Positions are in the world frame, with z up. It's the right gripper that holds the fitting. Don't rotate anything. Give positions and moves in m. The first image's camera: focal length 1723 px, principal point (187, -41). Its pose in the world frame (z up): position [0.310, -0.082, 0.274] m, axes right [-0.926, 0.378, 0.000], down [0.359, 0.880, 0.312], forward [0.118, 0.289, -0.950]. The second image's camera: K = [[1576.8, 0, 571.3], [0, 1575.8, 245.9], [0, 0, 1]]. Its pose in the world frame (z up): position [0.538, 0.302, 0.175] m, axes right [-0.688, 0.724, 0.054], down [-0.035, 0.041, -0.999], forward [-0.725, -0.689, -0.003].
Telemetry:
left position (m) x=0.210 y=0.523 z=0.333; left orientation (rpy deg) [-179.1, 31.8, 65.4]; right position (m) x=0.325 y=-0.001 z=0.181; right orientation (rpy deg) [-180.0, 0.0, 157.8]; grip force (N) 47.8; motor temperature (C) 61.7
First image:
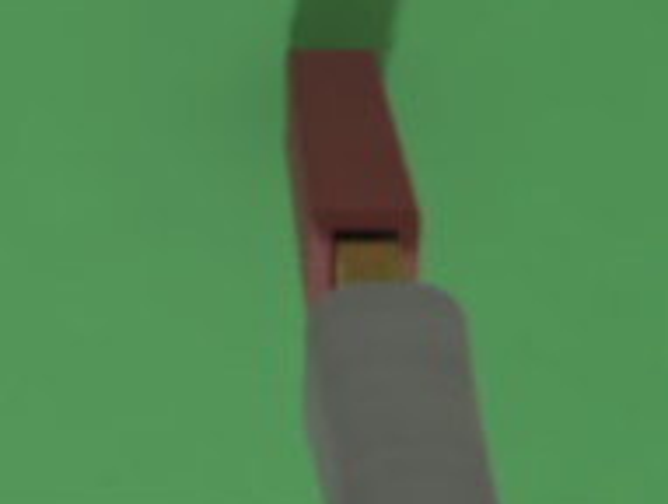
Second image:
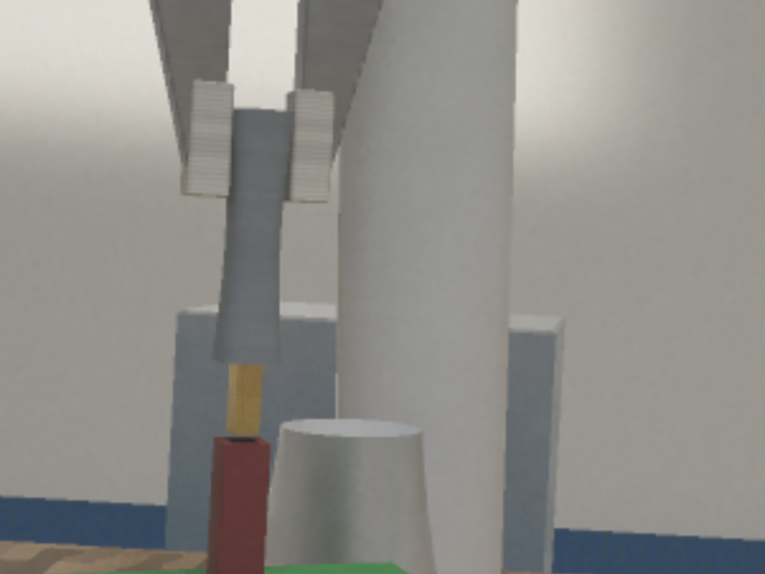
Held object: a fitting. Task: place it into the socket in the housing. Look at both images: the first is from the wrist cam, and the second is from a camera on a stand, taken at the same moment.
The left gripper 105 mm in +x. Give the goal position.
x=0.315 y=0.523 z=0.333
